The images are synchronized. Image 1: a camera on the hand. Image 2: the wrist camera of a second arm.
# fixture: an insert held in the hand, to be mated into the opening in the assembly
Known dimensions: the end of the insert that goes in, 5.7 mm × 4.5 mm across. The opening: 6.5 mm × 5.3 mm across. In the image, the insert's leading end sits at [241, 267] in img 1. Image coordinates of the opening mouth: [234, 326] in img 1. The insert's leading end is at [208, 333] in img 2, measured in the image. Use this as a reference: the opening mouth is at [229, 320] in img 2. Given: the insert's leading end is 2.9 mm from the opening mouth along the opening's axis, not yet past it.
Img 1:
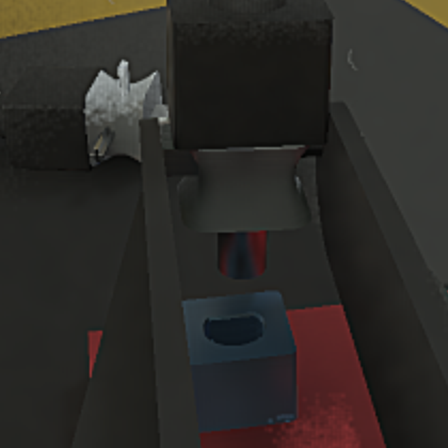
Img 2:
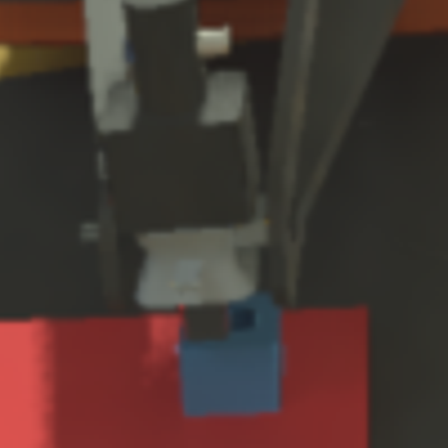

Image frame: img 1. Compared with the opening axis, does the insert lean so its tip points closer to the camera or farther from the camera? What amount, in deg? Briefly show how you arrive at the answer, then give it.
Tip at [241, 267]
30 mm back along its center line: [246, 20]
If it were straight, that would be at [229, 23]
The difference has a component of 2.7 px farther from the camera
At about 3.59 px/mm, that's 2.7 / 3.59 = 0.8 mm
Its upper end leans asin(0.8 / 30) = 2° that way, so its tip points closer to the camera
Final answer: Closer, 2 degrees

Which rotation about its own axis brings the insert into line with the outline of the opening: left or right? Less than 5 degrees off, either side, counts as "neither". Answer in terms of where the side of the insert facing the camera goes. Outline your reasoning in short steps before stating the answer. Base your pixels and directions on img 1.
Across its tip, its midline runs from [217, 268] to [266, 266]
Matched to the opening, that would run from [217, 268] to [266, 265]
So it's rolled about 1° left
Final answer: neither

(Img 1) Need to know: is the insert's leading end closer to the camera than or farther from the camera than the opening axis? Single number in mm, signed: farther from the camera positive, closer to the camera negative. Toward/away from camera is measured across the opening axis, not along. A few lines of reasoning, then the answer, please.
Img 1: tip at [241, 267], opening at [234, 326]
Img 2: tip at [208, 333], opening at [229, 320]
Let g be the gap along the axis, d the offset away from img 1's camera, and s the offset to the right in img 1
s ≈ 1.2 mm
In img 1 it looks 6.8 mm out along the axis: 0.81 g + 0.59 d = 6.8
In img 2 it looks -1.3 mm out along the axis: 0.85 g - 0.52 d + 0.11 s = -1.3
Solving: g = 2.9 mm, d = 7.5 mm
Final answer: 7.5

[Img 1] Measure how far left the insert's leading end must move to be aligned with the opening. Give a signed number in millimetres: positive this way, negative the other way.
1.2
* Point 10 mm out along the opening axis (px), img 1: [230, 251]
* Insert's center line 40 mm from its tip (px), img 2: [164, 40]
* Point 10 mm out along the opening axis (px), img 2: [224, 251]
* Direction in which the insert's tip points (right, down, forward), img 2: [0.08, 0.91, 0.40]
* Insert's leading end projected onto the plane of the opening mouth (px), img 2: [210, 354]
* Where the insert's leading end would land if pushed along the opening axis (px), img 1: [242, 287]

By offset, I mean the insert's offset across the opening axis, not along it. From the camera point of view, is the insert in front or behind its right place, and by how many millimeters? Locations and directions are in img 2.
In front, 7.1 mm

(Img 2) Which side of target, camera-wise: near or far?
Near.
